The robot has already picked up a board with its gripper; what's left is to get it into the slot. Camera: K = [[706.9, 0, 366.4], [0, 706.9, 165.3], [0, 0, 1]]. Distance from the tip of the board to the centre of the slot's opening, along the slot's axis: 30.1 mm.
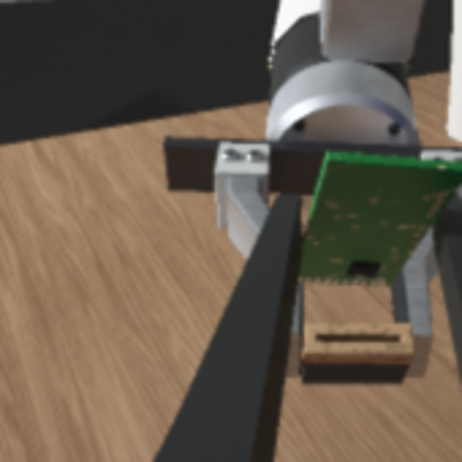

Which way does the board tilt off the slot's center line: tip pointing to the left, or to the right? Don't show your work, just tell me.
Left
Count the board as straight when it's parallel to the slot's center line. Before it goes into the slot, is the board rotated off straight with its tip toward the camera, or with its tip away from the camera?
It's rotated with its tip away from the camera.
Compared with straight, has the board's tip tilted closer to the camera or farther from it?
Farther from the camera.
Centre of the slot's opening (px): [359, 338]
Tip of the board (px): [341, 281]
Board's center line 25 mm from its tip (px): [360, 241]
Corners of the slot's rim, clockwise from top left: [316, 333], [401, 334], [402, 342], [316, 341]
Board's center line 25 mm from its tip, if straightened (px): [350, 223]
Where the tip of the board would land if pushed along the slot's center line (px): [332, 334]
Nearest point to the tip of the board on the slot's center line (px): [372, 286]
